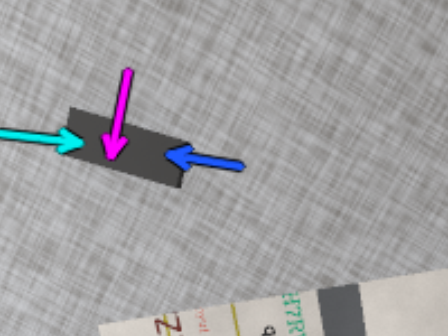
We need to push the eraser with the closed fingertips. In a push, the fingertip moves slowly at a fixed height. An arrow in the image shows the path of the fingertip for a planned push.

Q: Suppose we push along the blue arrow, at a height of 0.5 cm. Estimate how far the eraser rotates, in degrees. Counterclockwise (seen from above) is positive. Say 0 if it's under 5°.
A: 0
